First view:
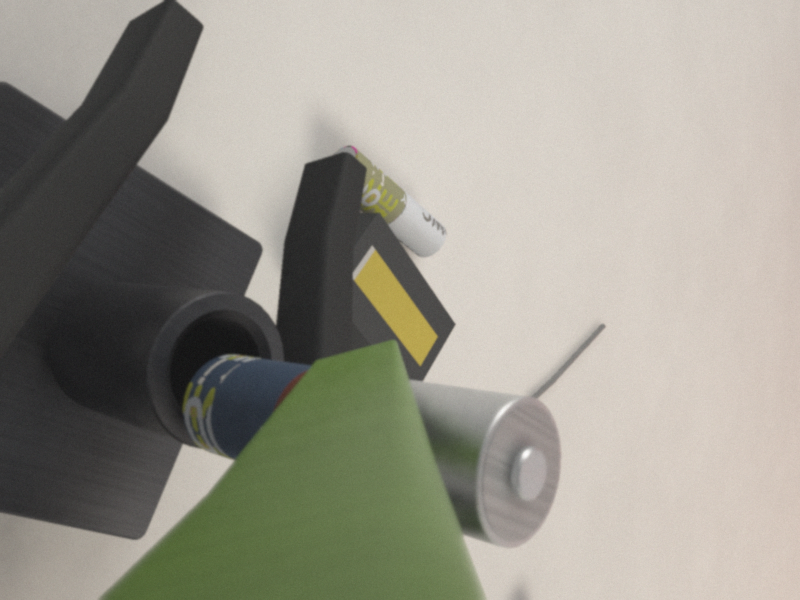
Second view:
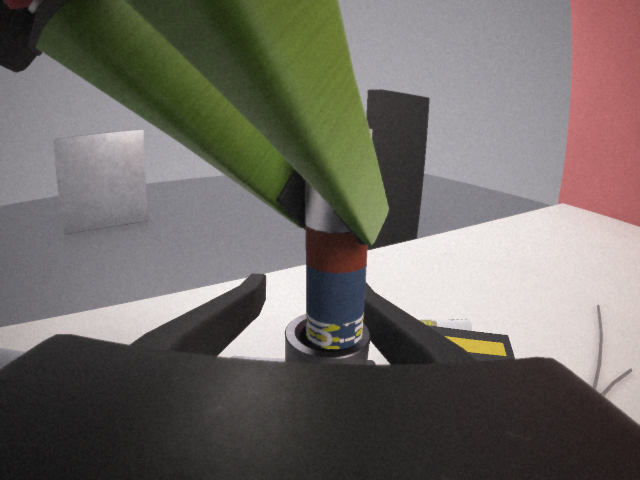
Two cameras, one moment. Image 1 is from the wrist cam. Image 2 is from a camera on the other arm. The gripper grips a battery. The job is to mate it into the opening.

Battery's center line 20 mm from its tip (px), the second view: (335, 279)

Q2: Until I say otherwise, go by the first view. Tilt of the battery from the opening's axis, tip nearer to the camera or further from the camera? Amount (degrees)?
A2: 1° further
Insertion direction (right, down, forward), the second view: [-0.04, 0.94, 0.33]
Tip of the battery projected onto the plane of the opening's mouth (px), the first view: (218, 401)
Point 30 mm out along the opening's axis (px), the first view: (328, 394)
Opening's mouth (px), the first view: (222, 370)

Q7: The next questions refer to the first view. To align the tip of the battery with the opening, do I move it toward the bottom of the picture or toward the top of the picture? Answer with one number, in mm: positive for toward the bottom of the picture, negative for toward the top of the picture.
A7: -5.7

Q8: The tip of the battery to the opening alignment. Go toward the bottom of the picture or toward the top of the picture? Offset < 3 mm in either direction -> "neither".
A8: Up

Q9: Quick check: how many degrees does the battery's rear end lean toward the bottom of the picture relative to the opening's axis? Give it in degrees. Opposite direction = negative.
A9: -2
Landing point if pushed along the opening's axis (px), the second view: (333, 341)
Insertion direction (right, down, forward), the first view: [-0.73, -0.06, 0.68]
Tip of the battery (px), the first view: (227, 404)
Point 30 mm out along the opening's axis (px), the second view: (332, 251)
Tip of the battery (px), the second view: (334, 334)
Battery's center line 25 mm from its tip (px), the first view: (313, 423)
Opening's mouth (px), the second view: (327, 332)
